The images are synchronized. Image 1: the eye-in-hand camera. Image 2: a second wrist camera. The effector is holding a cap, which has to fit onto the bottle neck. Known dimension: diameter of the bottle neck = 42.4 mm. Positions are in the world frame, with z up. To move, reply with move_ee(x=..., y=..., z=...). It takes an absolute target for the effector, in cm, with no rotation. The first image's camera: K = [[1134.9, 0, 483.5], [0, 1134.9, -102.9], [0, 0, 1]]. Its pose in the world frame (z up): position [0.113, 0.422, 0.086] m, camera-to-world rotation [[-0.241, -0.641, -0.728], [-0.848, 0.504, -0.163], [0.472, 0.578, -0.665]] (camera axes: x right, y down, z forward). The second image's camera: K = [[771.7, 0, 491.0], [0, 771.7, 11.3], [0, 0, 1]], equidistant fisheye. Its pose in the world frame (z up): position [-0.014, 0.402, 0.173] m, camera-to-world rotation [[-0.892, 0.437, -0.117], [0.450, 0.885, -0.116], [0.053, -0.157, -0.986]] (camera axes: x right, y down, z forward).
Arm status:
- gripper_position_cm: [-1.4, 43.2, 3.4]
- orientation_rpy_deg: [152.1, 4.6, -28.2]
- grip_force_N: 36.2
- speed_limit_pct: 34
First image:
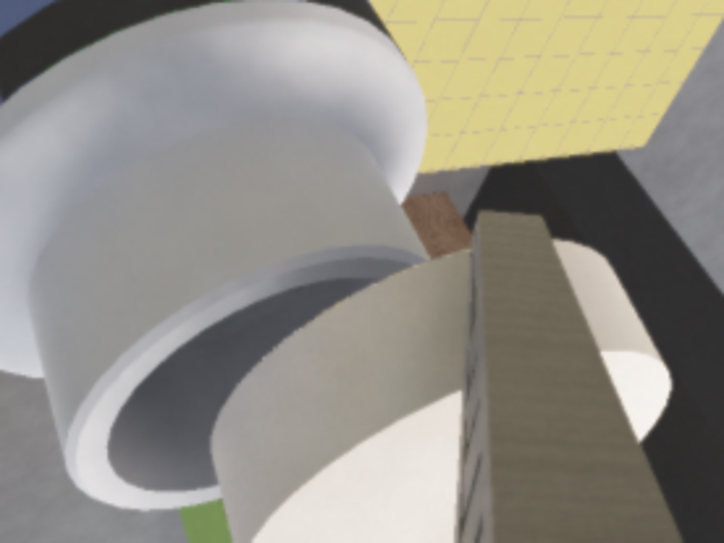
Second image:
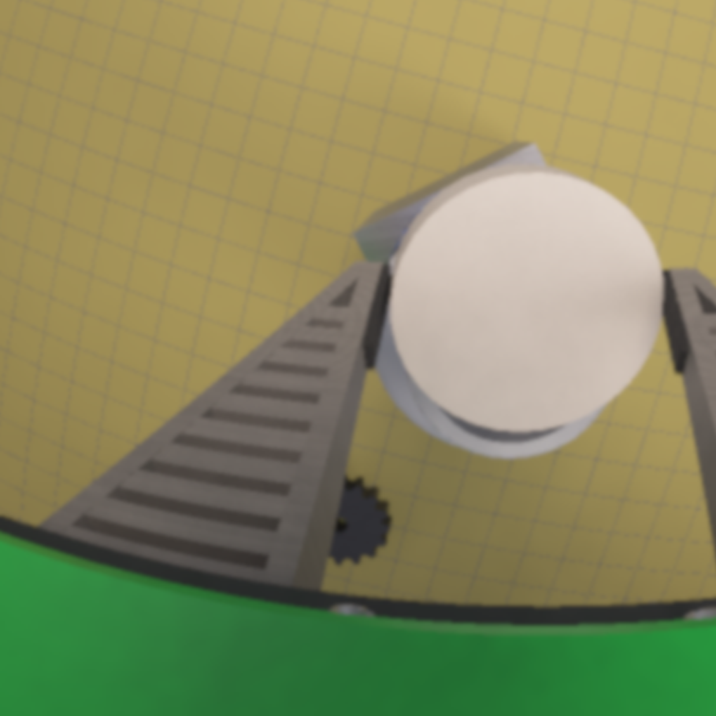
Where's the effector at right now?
[-1.4, 43.2, 3.4]
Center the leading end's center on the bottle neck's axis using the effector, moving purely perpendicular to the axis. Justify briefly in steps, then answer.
Now at [-1.4, 43.2, 3.4]
Move by [0.8, 1.4, 0.0]
x: -1.4 + 0.8 = -0.6
y: 43.2 + 1.4 = 44.6
z: 3.4 + 0.0 = 3.4
Answer: move_ee(x=-0.6, y=44.6, z=3.4)
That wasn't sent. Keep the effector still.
move_ee(x=-1.4, y=43.2, z=3.4)
